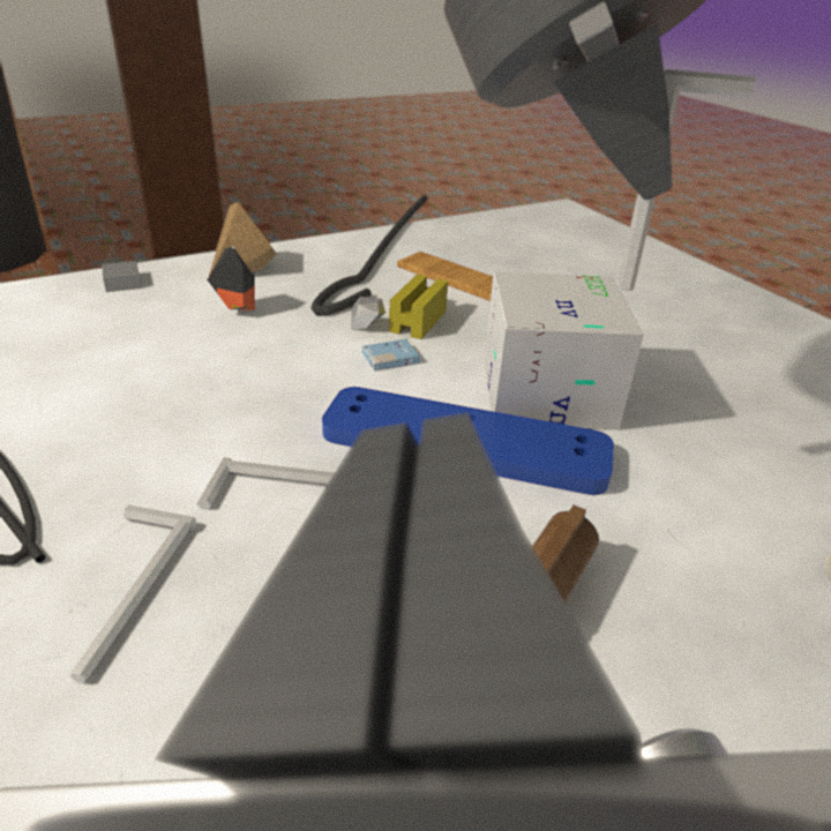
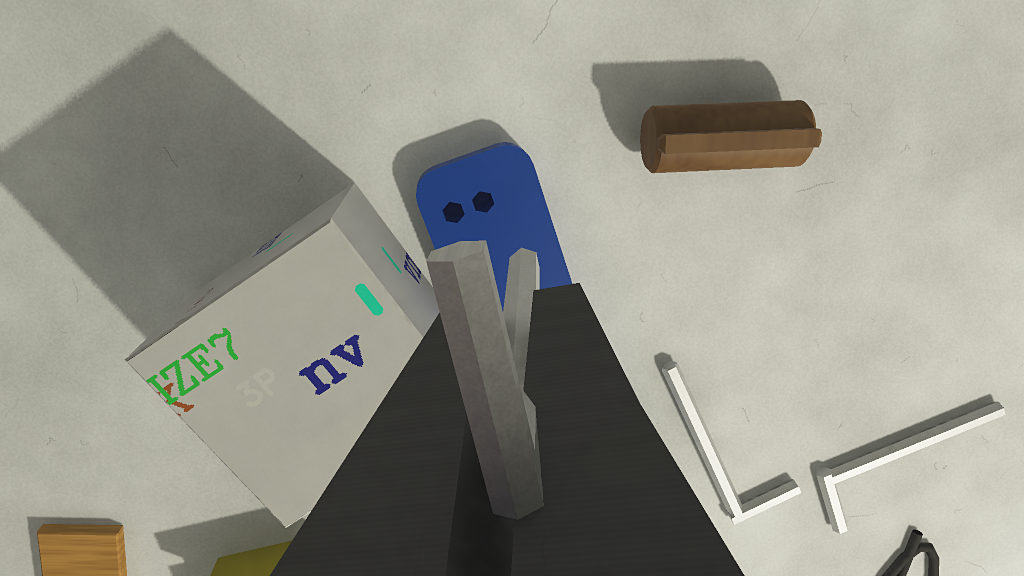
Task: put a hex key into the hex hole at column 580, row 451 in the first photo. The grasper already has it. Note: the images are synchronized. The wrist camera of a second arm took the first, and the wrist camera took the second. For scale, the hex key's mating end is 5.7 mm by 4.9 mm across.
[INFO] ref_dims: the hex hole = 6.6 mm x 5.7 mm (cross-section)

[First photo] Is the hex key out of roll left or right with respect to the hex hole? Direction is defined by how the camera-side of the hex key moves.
left
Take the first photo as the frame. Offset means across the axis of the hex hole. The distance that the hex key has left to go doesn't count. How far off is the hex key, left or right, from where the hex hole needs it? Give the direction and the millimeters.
2.6 mm right
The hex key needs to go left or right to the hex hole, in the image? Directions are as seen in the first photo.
Left
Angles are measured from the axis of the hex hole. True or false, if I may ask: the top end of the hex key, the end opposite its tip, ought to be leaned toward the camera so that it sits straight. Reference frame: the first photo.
True
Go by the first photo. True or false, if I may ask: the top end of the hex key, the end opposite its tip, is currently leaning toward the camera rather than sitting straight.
False
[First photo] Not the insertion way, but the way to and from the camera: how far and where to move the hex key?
3.6 mm farther from the camera
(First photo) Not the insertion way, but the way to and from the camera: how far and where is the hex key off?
3.6 mm too close to the camera
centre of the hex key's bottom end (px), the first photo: (625, 288)
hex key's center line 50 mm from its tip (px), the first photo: (660, 134)
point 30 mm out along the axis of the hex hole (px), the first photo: (594, 390)
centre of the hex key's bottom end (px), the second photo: (524, 261)
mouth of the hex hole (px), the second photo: (483, 201)
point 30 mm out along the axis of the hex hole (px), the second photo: (491, 225)
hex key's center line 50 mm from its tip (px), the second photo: (517, 396)
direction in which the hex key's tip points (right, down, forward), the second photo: [0.03, -0.35, 0.94]
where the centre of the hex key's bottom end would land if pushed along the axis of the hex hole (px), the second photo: (492, 189)
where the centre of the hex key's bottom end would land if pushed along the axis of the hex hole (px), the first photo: (585, 458)
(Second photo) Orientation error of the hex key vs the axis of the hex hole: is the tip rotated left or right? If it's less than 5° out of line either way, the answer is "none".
right
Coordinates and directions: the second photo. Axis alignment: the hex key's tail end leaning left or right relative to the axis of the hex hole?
left
